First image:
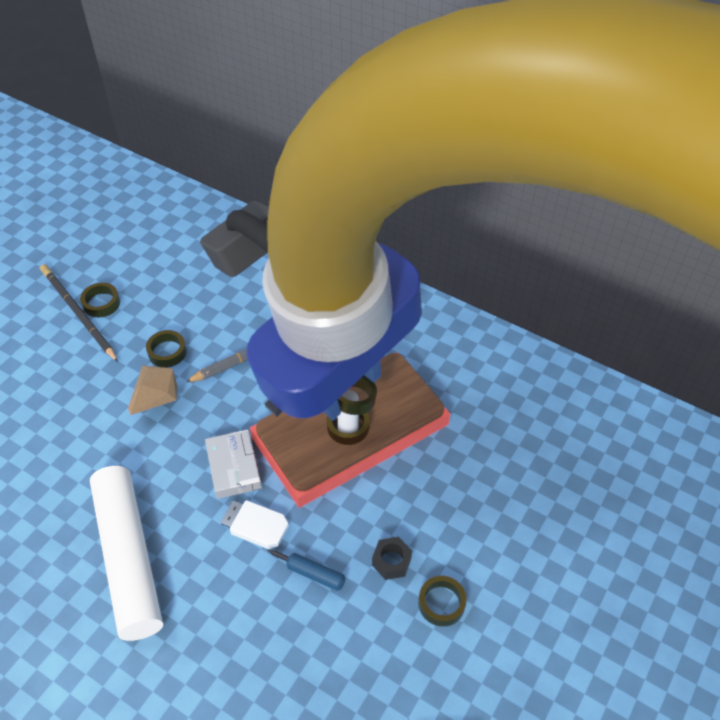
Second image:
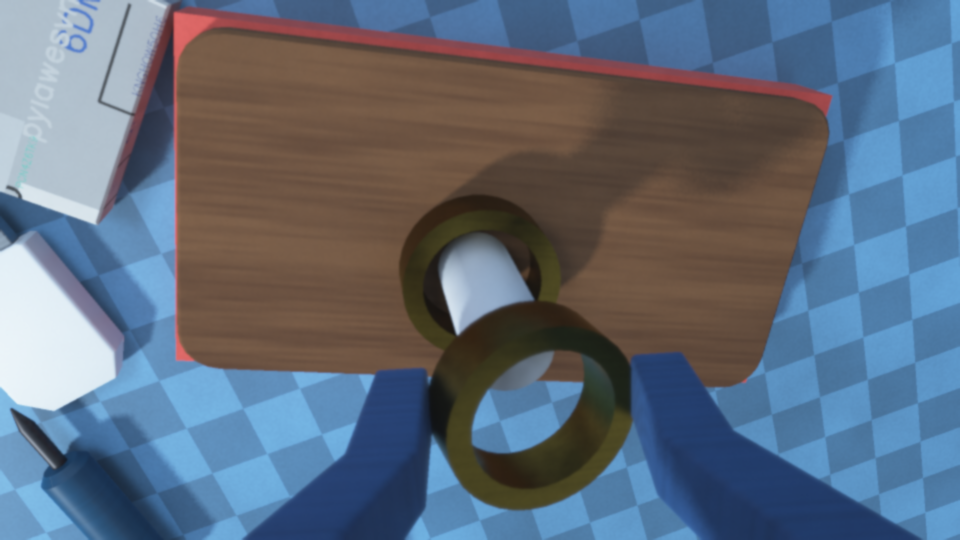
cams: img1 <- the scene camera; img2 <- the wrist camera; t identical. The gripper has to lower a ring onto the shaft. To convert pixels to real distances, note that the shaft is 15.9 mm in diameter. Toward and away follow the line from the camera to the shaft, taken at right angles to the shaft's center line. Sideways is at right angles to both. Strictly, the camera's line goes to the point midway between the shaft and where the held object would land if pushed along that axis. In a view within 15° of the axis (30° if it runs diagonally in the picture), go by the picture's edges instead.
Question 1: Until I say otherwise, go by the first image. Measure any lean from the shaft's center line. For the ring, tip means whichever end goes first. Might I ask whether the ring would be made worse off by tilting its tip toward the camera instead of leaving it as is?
Yes
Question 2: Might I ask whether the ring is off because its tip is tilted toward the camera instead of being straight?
Yes
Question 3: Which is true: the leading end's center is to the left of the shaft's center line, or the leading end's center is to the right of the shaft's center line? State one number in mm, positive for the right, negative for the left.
3.8
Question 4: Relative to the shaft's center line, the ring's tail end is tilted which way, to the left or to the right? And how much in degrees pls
7 degrees right
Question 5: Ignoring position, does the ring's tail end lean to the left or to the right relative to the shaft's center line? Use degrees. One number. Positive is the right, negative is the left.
7
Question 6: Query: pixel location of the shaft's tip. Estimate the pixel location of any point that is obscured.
(347, 398)
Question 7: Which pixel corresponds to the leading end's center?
(352, 398)
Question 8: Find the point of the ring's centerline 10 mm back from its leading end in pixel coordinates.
(354, 389)
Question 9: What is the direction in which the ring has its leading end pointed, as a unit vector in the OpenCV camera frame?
[-0.12, 0.71, 0.70]
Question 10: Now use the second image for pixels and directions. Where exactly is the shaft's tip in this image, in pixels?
(510, 351)
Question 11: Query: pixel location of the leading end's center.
(518, 389)
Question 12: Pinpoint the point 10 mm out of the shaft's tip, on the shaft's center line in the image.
(522, 380)
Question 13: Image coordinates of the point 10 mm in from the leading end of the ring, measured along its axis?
(543, 419)
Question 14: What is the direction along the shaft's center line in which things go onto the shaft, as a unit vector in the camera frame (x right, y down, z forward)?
[-0.17, -0.38, 0.91]
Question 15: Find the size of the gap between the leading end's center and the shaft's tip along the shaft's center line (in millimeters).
4.5
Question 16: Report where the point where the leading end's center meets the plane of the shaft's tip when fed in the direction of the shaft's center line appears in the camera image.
(513, 376)
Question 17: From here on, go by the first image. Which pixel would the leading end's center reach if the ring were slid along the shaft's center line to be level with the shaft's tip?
(352, 402)
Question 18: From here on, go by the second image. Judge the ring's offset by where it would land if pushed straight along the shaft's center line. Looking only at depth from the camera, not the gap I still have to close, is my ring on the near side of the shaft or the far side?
It's on the far side.
